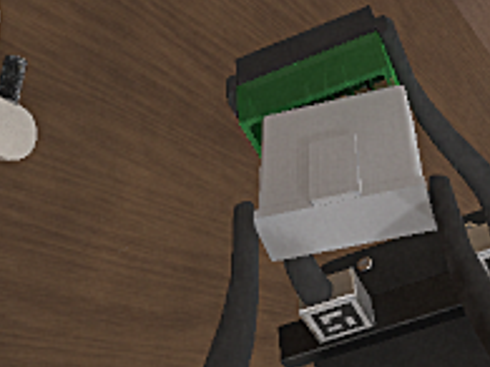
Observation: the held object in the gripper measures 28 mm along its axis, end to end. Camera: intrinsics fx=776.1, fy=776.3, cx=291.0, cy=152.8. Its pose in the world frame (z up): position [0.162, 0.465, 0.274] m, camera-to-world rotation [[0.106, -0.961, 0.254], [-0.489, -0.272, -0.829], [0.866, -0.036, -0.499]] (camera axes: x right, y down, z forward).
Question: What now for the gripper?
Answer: Swing the held object's tail end 5° right, pivoting on its leading end. Roll it 6° counterclockwise, as seen from its tail end. Move the held object 2.6 mm left. Then slide it straight in.
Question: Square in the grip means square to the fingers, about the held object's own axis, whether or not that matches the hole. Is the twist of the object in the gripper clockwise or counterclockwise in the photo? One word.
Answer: counterclockwise
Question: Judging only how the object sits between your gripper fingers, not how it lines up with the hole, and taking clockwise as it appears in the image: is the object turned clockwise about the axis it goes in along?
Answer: No
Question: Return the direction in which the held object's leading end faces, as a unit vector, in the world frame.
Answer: [0.83, -0.44, -0.34]
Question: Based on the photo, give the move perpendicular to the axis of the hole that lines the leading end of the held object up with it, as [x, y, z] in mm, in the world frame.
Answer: [-0.9, 0.6, -2.4]
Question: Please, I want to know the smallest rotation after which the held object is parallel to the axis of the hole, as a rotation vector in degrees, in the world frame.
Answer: [3, 4, 2]
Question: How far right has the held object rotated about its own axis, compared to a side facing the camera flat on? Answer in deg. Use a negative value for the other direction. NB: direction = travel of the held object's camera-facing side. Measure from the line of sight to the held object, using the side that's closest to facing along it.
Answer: -12
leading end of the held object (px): (338, 120)
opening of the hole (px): (324, 120)
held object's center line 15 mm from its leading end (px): (341, 172)
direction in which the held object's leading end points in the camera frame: [0.00, -0.67, 0.75]
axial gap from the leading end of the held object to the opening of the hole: 1.4 mm
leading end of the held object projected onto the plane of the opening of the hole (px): (337, 116)
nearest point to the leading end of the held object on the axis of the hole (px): (325, 124)
